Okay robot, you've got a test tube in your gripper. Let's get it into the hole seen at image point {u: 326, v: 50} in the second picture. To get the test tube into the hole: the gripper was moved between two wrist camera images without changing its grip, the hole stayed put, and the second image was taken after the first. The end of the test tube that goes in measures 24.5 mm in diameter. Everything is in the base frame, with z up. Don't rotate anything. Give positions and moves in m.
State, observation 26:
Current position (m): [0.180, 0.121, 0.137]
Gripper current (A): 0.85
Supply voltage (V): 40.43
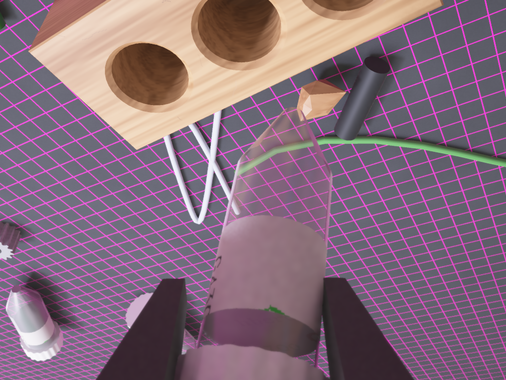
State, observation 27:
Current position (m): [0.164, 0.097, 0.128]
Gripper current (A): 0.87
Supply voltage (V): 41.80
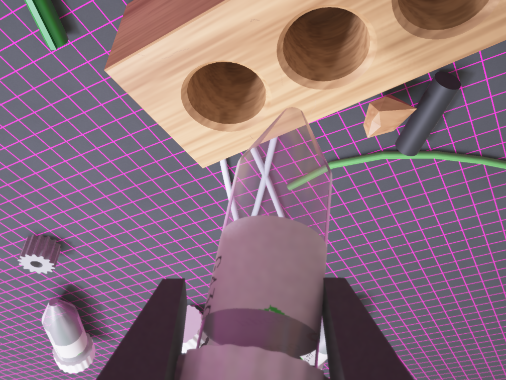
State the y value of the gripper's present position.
0.097
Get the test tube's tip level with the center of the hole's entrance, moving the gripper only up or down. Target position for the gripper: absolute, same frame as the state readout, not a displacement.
[0.164, 0.097, 0.096]
